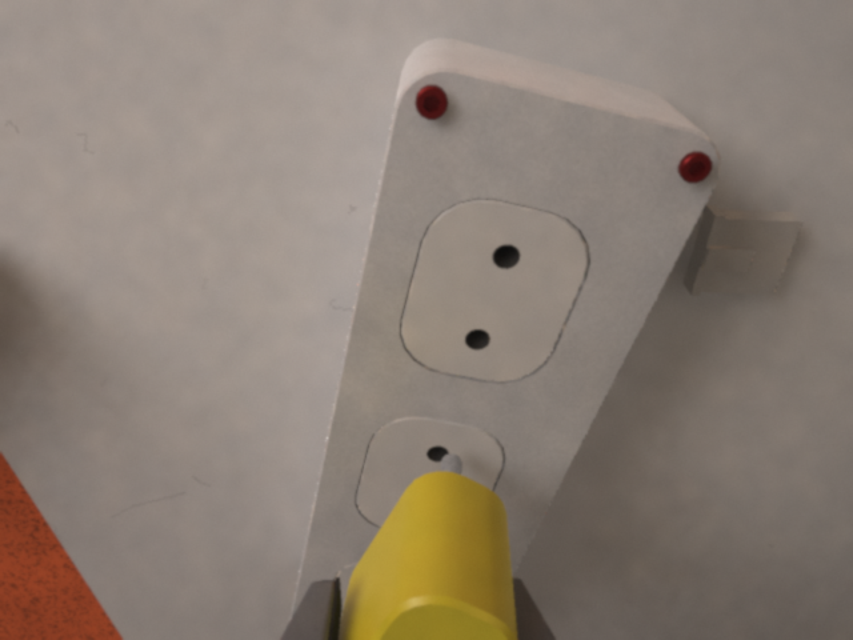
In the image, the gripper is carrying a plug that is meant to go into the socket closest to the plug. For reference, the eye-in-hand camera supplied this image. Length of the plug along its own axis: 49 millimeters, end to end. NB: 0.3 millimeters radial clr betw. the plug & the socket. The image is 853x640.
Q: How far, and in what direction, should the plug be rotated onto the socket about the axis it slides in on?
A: 14 degrees counterclockwise

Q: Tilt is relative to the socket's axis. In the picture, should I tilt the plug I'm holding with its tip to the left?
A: Yes

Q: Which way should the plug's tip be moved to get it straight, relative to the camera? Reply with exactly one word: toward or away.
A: toward

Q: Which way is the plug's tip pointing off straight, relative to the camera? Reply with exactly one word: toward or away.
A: away

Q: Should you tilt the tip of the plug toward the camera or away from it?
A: toward

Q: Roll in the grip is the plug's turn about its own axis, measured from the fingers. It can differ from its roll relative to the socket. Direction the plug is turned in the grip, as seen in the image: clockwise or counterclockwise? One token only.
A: clockwise

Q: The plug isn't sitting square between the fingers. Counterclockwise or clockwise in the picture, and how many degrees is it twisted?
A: Clockwise, 28°

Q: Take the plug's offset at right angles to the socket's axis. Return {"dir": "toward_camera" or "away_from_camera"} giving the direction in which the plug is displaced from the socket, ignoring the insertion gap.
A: {"dir": "toward_camera"}

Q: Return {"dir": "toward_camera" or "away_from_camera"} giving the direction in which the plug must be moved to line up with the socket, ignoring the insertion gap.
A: {"dir": "away_from_camera"}

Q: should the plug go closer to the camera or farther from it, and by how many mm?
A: farther from the camera, 3 mm

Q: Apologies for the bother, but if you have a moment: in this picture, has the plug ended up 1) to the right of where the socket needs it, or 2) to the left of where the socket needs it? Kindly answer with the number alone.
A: 1

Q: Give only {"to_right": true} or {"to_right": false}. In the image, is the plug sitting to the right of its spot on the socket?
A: {"to_right": true}
